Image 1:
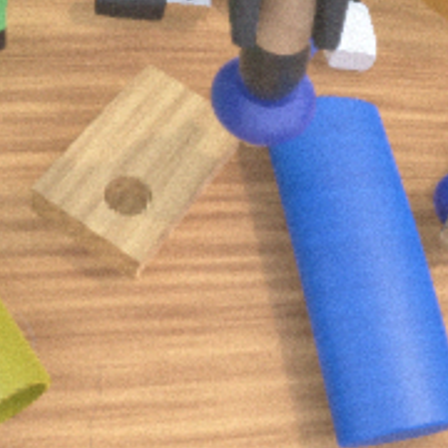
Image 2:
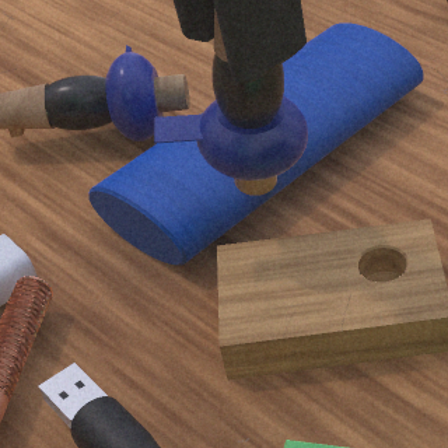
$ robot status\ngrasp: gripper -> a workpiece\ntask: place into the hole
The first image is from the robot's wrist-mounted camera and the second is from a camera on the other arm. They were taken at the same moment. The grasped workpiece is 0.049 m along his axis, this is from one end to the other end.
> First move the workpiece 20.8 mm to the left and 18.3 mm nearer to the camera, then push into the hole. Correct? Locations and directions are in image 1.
Not yet. Tilt the workpiece's top 6° to the right and 3° further from the camera, pivoting on its leading end. Then make that move, and slide it straight in.
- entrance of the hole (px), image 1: (127, 194)
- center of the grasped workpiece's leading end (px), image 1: (254, 132)
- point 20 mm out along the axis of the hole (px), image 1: (140, 143)
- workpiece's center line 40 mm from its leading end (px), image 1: (287, 6)
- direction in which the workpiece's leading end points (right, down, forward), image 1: [-0.04, 0.37, 0.93]
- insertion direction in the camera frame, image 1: [-0.16, 0.37, 0.91]
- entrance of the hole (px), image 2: (382, 263)
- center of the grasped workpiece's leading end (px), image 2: (255, 181)
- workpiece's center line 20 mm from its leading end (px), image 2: (250, 104)
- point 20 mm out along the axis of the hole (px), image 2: (376, 186)
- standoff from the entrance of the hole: 12.6 mm
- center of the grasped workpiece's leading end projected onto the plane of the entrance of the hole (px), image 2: (264, 227)
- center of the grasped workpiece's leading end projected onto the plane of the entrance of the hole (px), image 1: (239, 162)
